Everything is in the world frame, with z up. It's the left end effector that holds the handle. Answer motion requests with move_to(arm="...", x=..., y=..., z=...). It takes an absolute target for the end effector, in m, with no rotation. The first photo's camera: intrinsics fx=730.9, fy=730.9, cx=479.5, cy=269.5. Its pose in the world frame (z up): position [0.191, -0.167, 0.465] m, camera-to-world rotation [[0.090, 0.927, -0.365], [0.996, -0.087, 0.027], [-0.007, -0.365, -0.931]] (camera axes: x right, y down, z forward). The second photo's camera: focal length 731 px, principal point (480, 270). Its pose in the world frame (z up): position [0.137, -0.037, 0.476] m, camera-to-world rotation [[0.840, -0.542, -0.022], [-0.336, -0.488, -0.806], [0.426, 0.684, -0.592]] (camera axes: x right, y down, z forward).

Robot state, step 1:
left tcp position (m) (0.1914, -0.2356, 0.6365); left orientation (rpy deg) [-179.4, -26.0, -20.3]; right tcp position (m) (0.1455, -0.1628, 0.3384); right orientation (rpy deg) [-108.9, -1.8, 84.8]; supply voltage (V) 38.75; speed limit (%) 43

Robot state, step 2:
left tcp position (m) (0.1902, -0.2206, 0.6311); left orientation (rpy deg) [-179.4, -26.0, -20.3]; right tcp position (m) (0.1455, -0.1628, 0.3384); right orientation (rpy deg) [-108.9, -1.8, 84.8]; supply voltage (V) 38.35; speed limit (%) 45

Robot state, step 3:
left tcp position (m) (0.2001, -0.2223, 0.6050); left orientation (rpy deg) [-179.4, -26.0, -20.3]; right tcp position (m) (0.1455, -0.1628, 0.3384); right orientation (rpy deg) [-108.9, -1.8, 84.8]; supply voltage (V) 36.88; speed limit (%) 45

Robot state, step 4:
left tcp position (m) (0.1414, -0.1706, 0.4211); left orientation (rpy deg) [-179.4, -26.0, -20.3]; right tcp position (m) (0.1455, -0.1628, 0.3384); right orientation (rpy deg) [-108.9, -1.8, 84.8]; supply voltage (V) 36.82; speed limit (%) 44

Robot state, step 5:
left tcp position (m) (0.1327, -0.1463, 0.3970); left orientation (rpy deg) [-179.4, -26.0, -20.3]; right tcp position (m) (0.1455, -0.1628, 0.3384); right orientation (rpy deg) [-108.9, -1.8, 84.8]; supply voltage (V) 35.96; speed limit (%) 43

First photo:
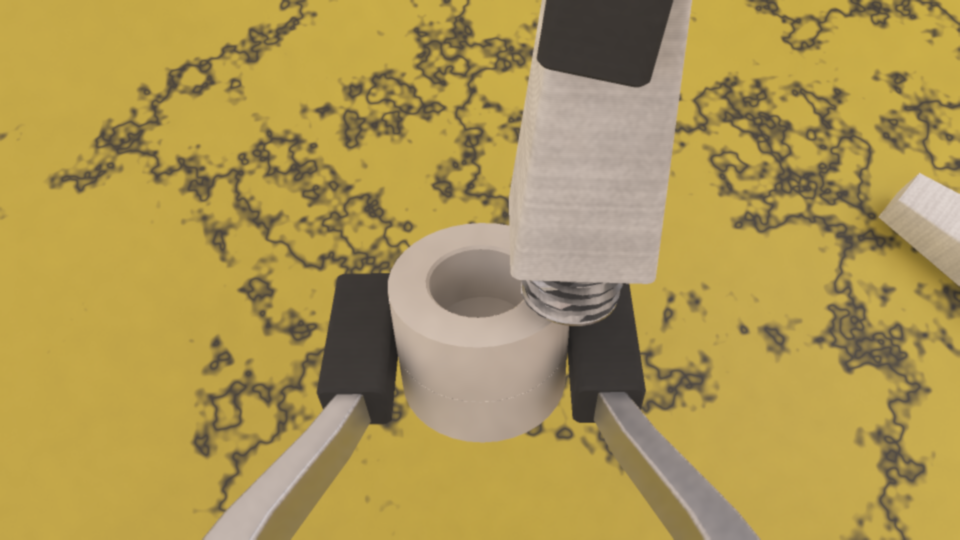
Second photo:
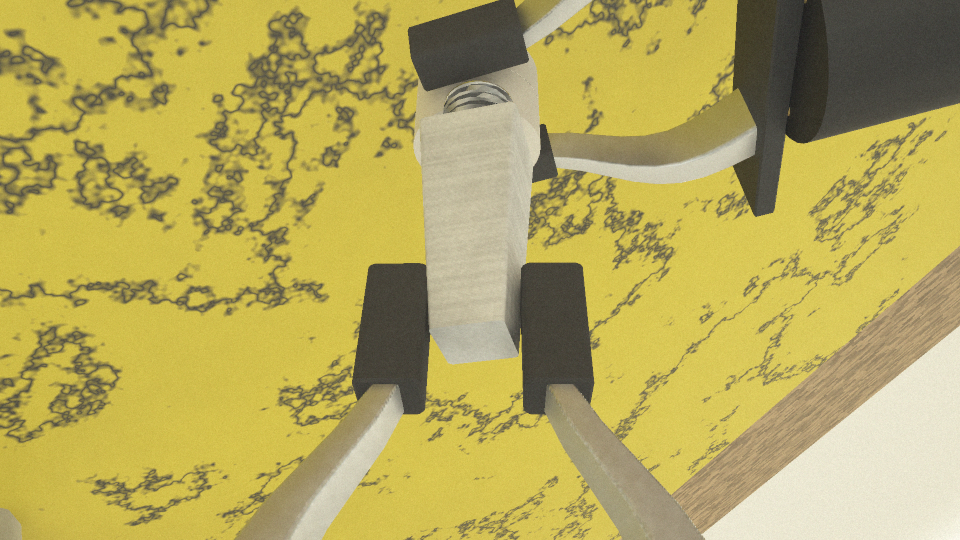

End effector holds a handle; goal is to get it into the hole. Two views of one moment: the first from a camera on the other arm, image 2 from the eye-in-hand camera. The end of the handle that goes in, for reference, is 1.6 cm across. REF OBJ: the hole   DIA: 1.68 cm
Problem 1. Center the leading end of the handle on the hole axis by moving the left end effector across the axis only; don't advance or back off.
move_to(arm="left", x=0.1277, y=-0.1603, z=0.3947)
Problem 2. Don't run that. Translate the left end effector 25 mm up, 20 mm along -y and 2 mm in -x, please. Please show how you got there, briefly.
Now at (0.1327, -0.1463, 0.3970)
Move by (-0.0020, -0.0200, 0.0250)
x: 0.1327 - 0.0020 = 0.1307
y: -0.1463 - 0.0200 = -0.1663
z: 0.3970 + 0.0250 = 0.4220
Answer: move_to(arm="left", x=0.1307, y=-0.1663, z=0.4220)
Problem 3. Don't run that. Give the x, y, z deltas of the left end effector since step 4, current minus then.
(-0.0087, 0.0243, -0.0241)
